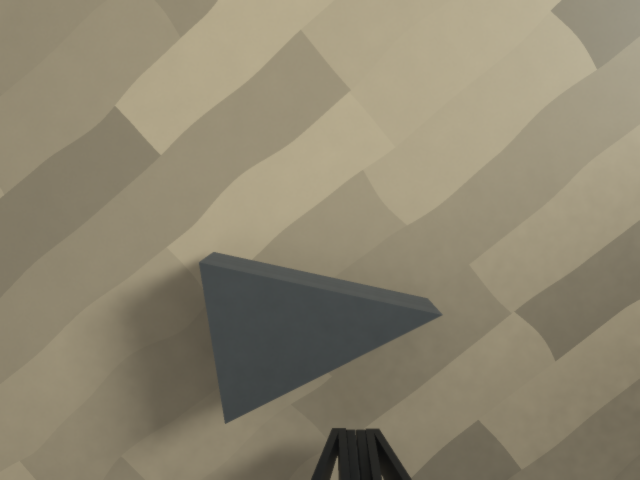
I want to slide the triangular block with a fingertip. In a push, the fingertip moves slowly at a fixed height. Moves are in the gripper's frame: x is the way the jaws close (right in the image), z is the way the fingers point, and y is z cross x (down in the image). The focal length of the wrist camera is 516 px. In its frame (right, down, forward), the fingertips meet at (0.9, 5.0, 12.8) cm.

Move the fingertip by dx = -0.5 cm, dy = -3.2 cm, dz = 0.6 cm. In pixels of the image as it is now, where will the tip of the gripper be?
(339, 311)

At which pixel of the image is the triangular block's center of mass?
(290, 324)

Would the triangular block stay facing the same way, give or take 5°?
No

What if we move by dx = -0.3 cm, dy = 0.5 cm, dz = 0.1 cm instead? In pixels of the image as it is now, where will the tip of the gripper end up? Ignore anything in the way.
(344, 455)

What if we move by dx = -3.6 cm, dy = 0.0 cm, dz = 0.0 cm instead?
(211, 437)
